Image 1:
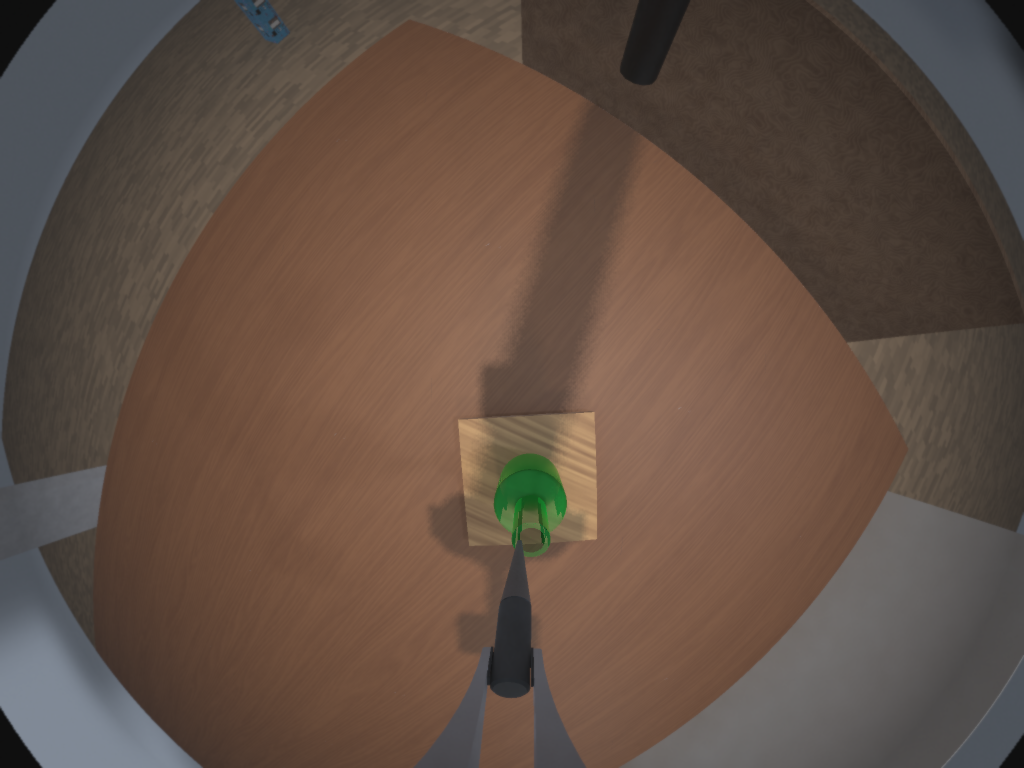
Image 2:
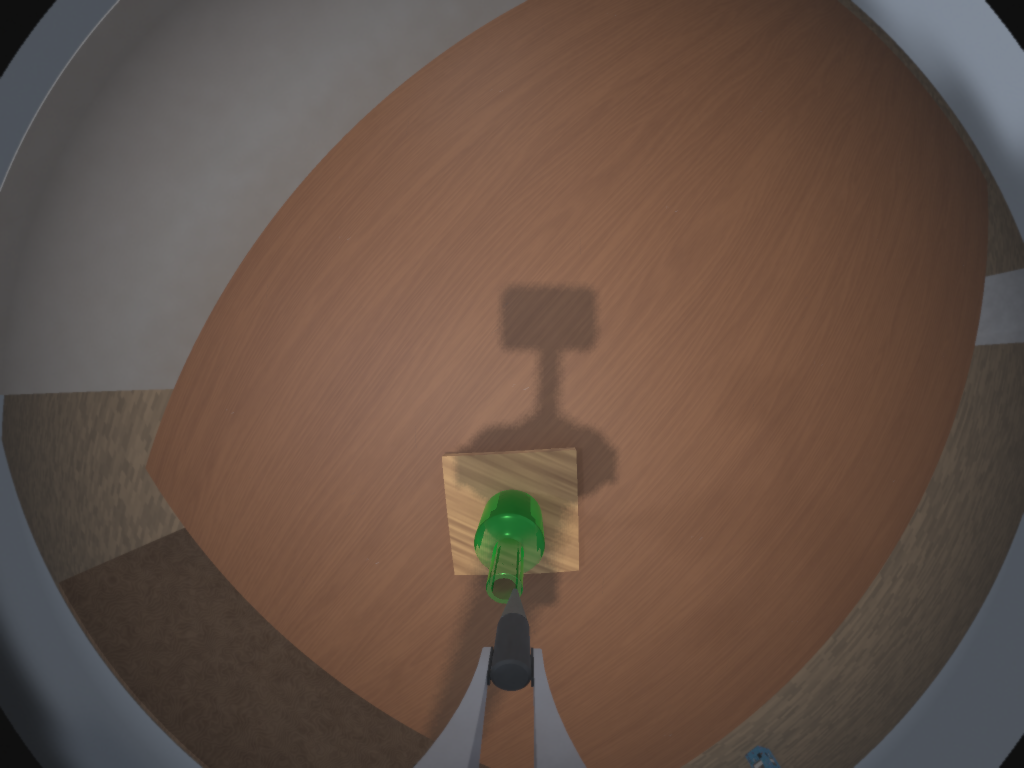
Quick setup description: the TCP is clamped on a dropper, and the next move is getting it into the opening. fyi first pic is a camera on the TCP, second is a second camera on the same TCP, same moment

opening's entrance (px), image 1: (531, 540)
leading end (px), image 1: (519, 541)
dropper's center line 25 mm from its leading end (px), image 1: (517, 575)
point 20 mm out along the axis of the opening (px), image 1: (531, 558)
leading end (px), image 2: (515, 590)
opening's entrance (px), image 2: (504, 589)
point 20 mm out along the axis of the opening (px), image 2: (501, 610)
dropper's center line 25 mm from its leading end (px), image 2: (514, 608)
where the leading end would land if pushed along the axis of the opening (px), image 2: (515, 589)
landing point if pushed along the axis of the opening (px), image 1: (519, 540)
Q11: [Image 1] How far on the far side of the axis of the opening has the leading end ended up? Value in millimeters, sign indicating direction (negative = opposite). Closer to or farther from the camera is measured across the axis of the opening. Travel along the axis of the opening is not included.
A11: 0.2
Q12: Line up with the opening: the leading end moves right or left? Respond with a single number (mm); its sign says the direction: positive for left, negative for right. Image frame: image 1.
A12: -5.4
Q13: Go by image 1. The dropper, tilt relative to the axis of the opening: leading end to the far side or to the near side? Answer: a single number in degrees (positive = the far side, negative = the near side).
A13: -12
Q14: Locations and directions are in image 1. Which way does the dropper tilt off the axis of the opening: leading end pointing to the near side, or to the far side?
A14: near side
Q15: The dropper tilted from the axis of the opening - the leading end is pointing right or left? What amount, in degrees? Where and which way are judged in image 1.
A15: 1 degree right
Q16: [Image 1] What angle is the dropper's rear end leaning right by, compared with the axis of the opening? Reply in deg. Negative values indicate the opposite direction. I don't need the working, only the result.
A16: -1
